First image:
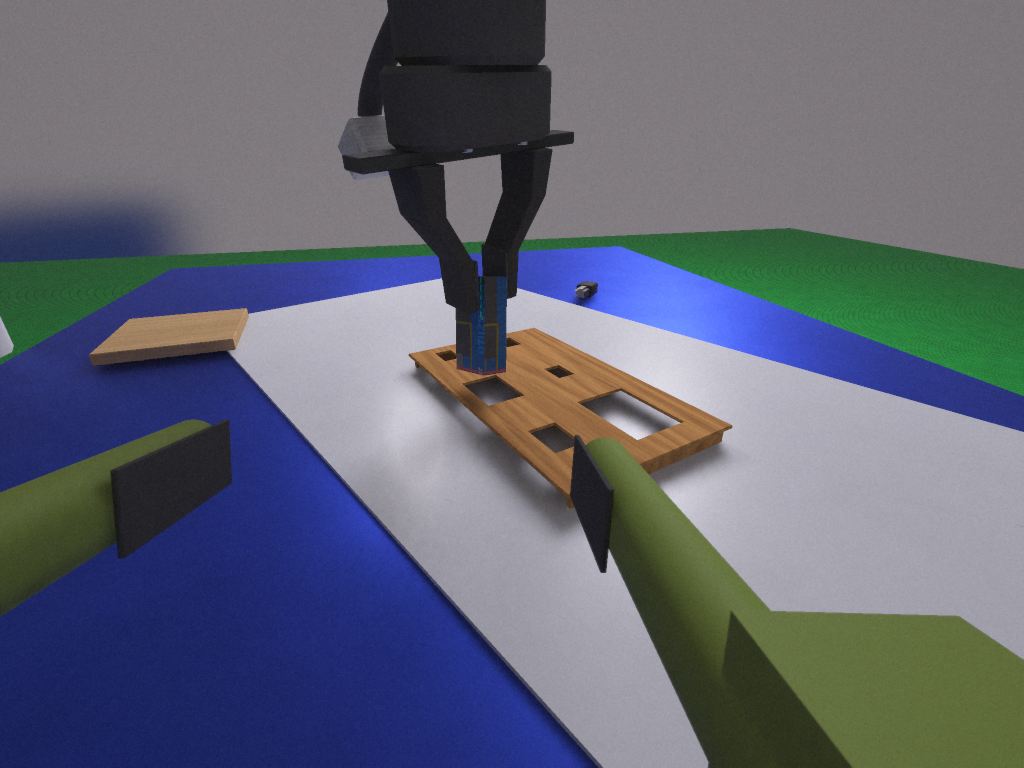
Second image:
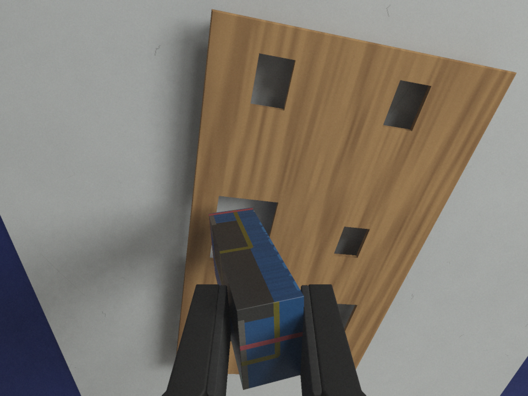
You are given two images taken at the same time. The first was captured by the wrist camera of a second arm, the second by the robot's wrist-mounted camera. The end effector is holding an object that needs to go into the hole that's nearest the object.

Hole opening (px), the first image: [492, 389]
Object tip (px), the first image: [480, 370]
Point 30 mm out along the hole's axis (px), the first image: [491, 342]
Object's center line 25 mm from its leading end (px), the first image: [480, 328]
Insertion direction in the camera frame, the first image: [0.00, 0.90, 0.43]
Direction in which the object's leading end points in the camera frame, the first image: [-0.01, 0.98, 0.21]
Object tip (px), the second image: [232, 240]
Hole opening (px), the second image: [242, 232]
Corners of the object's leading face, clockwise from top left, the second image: [208, 213], [252, 207], [255, 265], [214, 272]
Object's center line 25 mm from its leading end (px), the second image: [246, 277]
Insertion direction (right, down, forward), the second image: [-0.10, -0.53, 0.84]
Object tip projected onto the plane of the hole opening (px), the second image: [232, 223]
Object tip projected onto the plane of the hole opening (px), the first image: [481, 388]
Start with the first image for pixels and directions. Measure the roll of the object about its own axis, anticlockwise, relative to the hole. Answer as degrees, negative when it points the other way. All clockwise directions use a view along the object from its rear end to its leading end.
+11
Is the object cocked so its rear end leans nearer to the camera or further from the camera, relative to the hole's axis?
Further
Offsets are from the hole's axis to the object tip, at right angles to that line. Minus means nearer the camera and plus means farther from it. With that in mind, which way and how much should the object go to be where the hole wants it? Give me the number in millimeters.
-1.6 mm
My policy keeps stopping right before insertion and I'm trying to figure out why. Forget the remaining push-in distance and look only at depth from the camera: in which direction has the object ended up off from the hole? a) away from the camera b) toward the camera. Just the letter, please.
a
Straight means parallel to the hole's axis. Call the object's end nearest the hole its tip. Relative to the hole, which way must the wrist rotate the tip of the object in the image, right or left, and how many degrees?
Right, 2 degrees
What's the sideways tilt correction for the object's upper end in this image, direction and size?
Left, 2°
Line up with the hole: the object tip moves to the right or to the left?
Right
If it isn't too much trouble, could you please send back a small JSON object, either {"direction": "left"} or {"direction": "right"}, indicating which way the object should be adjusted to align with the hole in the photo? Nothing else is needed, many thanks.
{"direction": "right"}
